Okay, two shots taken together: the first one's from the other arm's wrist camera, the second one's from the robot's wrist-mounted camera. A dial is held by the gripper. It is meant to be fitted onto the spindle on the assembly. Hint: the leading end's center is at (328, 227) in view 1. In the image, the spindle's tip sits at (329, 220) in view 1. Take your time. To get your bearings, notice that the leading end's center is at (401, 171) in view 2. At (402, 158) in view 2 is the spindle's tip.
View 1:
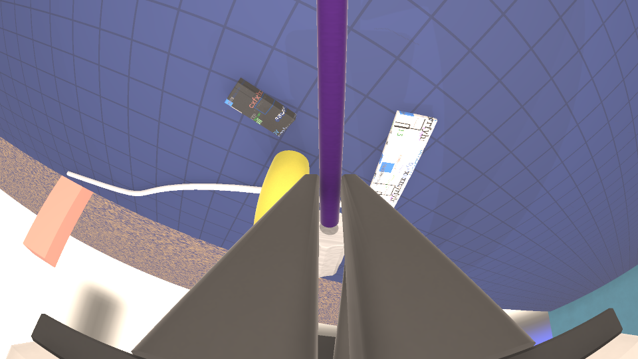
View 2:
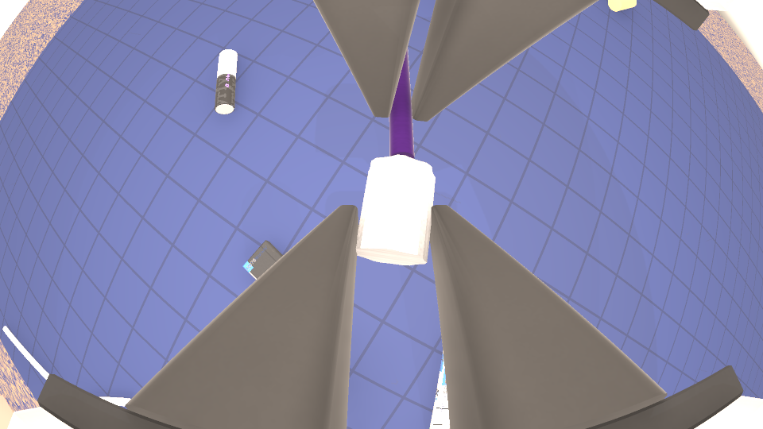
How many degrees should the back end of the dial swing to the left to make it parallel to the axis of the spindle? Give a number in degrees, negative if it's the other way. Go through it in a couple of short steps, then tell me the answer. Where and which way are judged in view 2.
Leading end at (401, 171)
20 mm back along its center line: (390, 254)
If it were straight, that would be at (403, 255)
The difference has a component of 13.2 px to the left
At about 4.66 px/mm, that's 13.2 / 4.66 = 2.8 mm
Its back end leans asin(2.8 / 20) = 8° that way, so its leading end points to the right
Answer: -8
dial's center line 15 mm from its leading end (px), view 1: (322, 251)
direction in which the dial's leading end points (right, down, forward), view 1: [0.13, -0.73, -0.67]
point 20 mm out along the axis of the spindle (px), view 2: (404, 239)
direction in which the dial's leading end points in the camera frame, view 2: [0.14, -0.94, 0.32]
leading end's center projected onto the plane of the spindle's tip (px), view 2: (401, 158)
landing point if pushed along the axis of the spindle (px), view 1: (329, 220)
